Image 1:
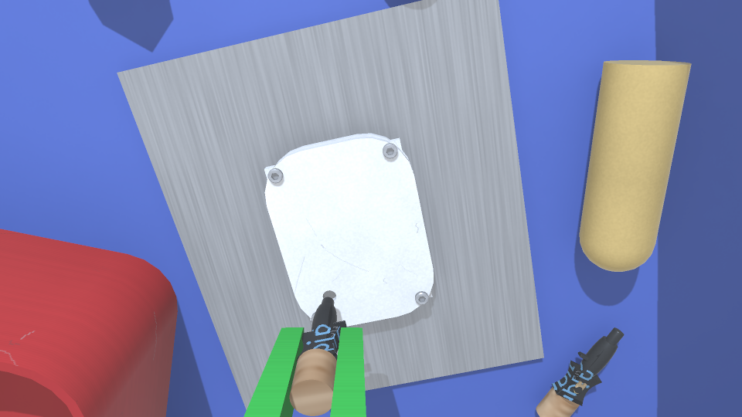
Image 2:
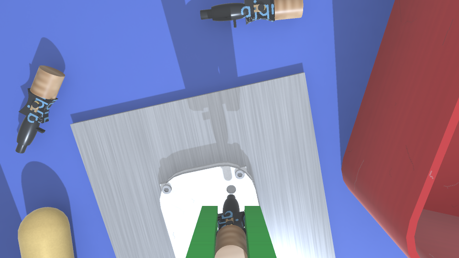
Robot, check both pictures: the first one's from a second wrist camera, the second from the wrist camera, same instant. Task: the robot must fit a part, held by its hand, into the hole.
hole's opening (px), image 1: [329, 296]
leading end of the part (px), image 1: [328, 302]
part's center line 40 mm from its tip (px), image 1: [313, 390]
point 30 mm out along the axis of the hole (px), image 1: [320, 353]
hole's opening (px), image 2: [231, 189]
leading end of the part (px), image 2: [231, 197]
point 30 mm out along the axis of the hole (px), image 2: [230, 224]
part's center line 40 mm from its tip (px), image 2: [231, 254]
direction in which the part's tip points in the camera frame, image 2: [0.00, -0.22, 0.98]
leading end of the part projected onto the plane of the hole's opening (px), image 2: [231, 192]
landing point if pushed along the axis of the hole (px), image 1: [329, 292]
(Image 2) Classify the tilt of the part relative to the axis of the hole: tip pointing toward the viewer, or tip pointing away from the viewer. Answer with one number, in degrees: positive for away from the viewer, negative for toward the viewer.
0
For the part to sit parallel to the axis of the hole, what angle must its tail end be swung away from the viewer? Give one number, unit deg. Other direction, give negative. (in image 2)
0
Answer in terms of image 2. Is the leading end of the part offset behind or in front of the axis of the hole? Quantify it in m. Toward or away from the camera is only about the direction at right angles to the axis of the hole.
behind, 0.0014 m
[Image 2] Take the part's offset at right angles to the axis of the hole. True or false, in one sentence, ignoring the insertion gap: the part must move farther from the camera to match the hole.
False, it must not move farther from the camera.
